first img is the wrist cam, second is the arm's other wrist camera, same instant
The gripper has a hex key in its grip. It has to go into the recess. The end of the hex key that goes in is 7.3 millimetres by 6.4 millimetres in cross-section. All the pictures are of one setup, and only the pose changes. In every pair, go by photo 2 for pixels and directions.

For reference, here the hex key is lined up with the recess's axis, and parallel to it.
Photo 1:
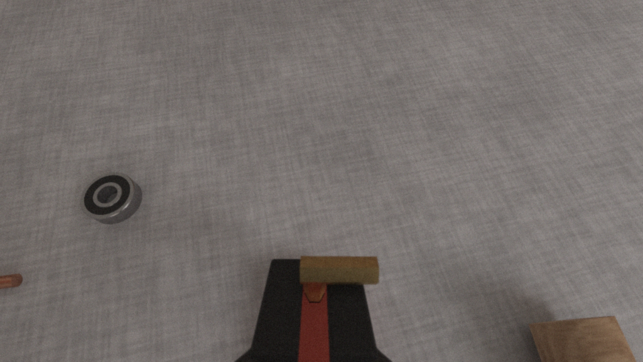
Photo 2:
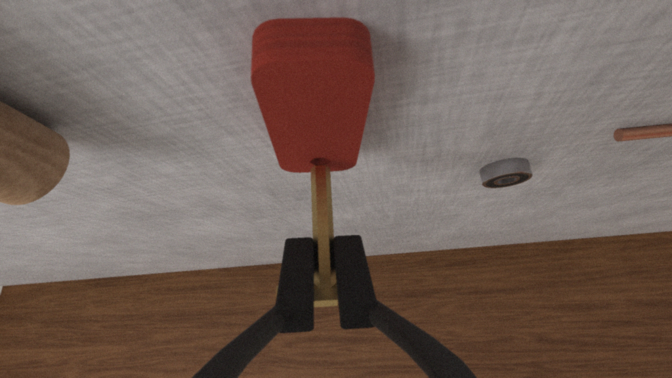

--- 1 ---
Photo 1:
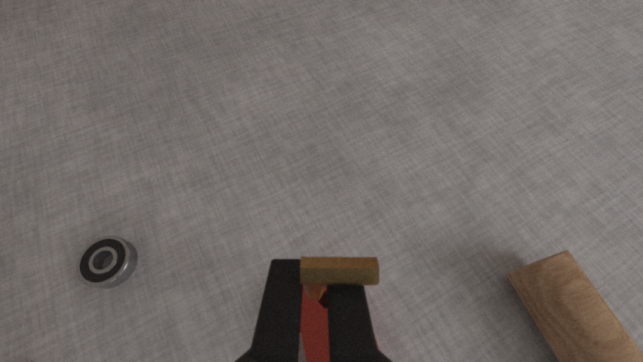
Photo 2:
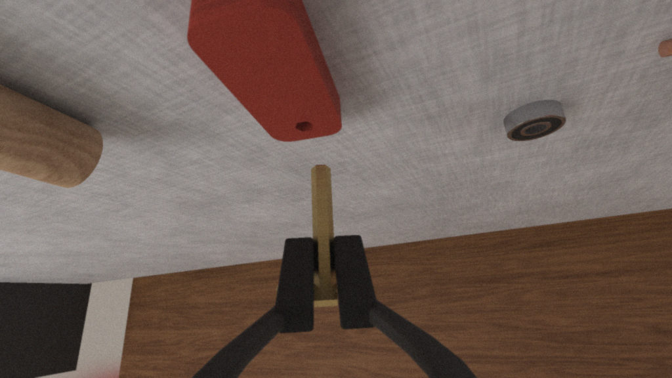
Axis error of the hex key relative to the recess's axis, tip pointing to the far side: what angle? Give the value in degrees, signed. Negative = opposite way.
1

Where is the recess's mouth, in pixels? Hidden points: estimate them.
[304, 126]

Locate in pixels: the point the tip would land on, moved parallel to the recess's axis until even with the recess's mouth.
[318, 127]

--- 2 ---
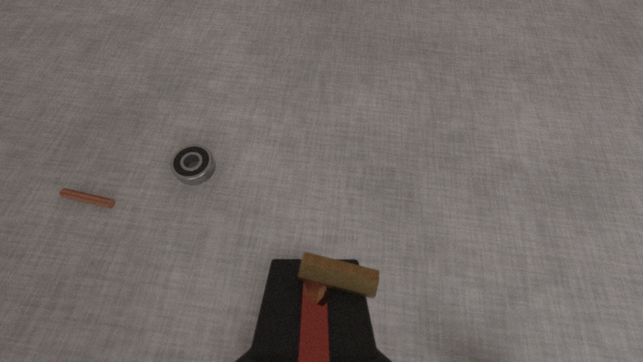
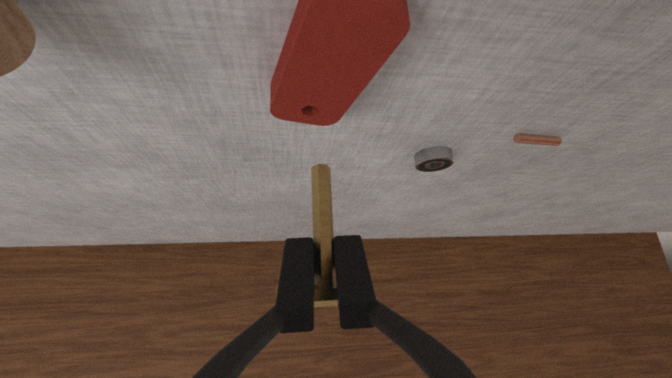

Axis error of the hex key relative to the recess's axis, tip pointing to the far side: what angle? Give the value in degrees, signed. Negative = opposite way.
0

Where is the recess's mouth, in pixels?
[310, 111]

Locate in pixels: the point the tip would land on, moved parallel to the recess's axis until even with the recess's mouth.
[318, 108]

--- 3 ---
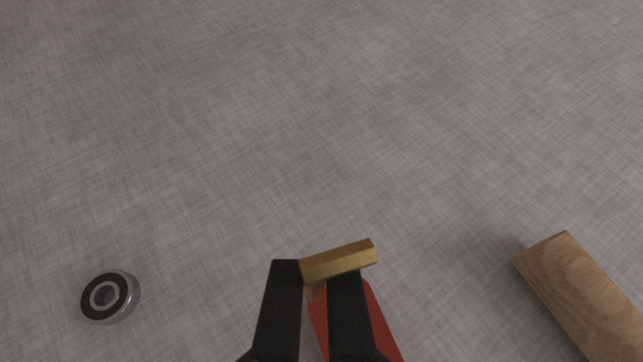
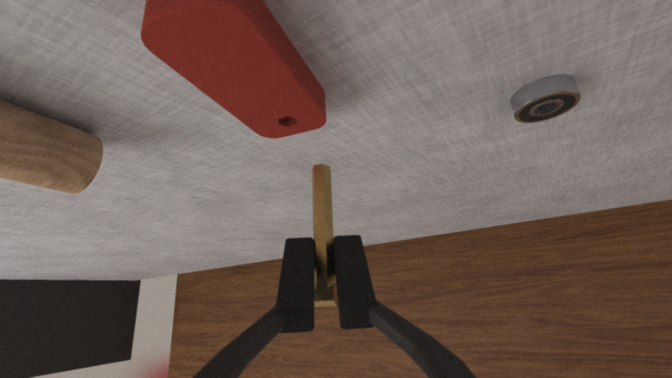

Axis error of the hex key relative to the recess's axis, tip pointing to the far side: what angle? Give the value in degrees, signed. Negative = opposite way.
0

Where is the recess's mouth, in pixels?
[287, 121]

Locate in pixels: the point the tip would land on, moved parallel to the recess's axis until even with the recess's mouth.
[318, 124]

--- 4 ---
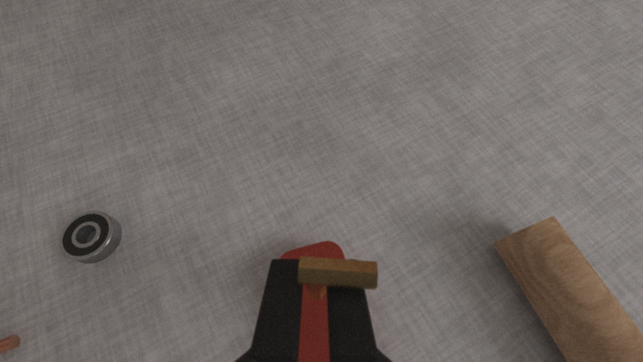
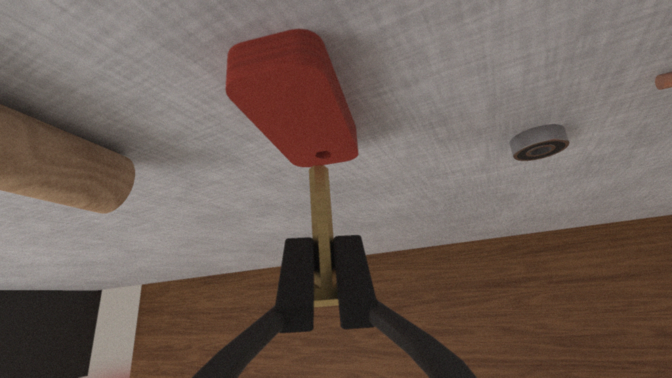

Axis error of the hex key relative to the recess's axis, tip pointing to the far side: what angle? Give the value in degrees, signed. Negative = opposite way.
1

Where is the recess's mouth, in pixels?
[324, 154]

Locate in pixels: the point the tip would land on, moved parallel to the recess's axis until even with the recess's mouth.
[317, 143]
